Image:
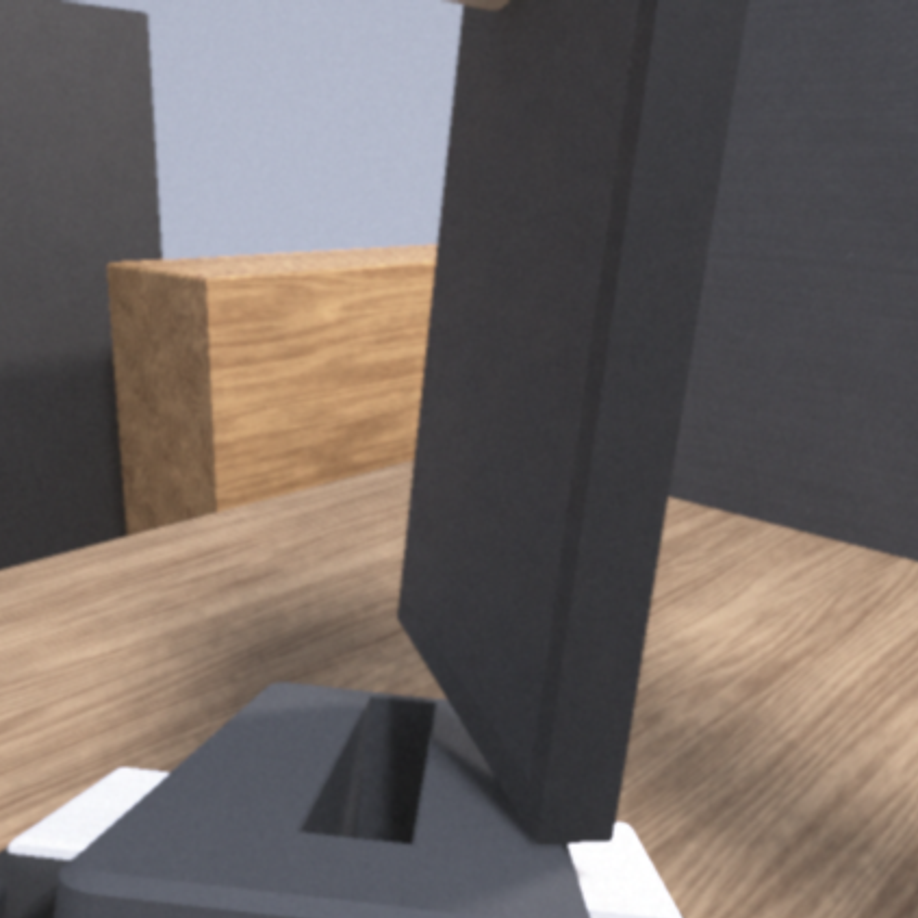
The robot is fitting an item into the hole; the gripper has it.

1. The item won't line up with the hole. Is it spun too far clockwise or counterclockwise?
It's spun 17° too far counterclockwise.

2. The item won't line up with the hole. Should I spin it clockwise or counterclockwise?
Spin it 17° clockwise.

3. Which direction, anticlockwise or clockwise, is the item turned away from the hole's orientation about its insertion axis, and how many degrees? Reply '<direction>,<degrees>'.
anticlockwise,17

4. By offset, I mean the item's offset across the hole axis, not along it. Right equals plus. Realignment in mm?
-11.4 mm

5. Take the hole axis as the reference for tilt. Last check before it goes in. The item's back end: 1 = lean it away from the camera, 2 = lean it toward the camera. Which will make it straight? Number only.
1

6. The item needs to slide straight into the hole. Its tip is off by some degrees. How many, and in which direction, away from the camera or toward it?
11 degrees, away from the camera.
